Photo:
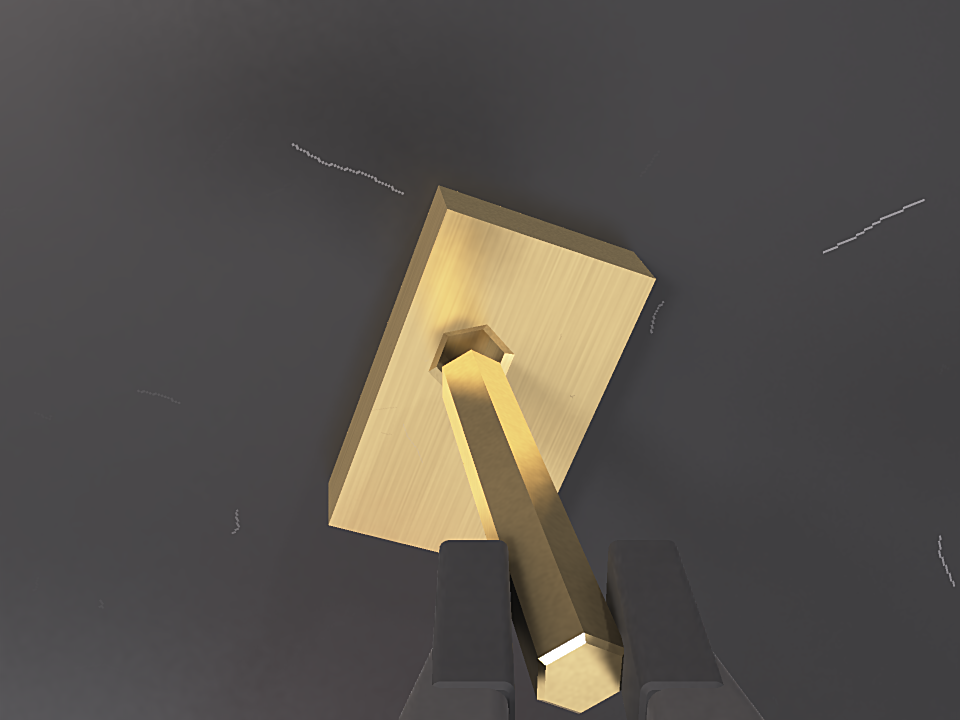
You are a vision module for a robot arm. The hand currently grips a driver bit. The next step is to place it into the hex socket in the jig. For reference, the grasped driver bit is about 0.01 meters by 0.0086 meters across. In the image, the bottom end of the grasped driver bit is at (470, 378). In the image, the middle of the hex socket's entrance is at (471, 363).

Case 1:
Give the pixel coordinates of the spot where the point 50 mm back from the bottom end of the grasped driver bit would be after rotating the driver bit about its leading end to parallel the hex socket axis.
(527, 575)
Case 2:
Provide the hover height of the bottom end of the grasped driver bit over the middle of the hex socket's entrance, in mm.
6 mm
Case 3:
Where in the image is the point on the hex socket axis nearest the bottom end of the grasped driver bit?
(476, 379)
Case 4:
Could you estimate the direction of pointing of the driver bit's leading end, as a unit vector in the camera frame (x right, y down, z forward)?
[-0.17, -0.42, 0.89]
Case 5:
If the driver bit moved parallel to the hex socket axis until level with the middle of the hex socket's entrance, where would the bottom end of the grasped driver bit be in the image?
(465, 361)
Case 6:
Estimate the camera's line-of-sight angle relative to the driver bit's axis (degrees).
28°
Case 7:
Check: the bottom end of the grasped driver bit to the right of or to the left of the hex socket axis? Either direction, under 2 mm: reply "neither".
neither
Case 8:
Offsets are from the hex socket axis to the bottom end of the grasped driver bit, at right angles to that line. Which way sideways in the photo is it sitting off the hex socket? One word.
left
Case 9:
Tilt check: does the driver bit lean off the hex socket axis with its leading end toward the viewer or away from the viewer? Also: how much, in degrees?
Toward, 2°
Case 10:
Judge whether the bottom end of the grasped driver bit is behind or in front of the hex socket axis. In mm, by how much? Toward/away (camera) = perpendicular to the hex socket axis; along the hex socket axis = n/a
In front, 1 mm
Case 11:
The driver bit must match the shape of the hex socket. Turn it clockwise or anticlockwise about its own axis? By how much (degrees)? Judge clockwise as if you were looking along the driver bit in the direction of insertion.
Clockwise, 21°
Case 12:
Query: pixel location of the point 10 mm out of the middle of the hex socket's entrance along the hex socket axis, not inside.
(479, 391)
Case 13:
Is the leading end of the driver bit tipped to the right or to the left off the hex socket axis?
Left
